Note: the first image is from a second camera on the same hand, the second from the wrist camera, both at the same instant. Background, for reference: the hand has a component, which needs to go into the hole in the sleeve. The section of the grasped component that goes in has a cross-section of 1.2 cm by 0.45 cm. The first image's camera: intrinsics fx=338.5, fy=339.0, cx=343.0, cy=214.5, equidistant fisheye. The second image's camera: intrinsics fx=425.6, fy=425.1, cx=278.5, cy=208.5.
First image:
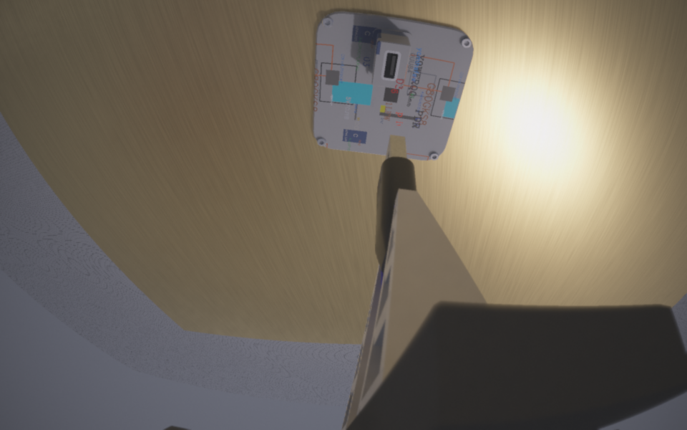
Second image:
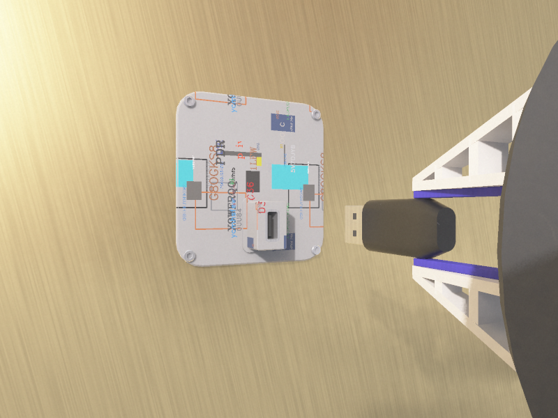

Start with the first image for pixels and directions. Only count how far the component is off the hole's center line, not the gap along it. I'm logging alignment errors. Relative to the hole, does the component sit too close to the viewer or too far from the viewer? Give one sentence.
It sits too far from the viewer.

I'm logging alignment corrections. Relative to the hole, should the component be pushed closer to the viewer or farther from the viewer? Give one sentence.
It should be pushed closer to the viewer.
